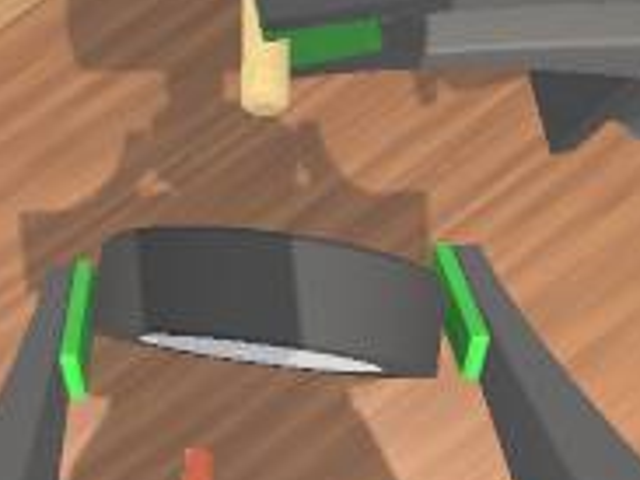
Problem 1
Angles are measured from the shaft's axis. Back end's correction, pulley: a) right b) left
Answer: a

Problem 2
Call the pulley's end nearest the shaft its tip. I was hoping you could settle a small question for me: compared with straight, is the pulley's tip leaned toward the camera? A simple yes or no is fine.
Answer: Yes

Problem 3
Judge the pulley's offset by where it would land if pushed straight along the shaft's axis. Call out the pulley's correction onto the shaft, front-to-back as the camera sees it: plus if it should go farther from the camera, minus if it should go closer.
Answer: +4 mm

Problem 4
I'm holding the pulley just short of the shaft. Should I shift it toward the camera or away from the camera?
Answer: I should shift it away from the camera.

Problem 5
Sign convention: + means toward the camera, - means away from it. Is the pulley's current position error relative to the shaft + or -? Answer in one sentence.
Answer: The error is +.

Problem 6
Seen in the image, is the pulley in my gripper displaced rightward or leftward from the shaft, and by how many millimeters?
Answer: Rightward, 1 mm

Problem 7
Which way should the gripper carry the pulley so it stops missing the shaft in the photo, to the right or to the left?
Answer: It should carry it to the left.

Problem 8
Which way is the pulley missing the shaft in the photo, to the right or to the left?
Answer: It's missing it to the right.
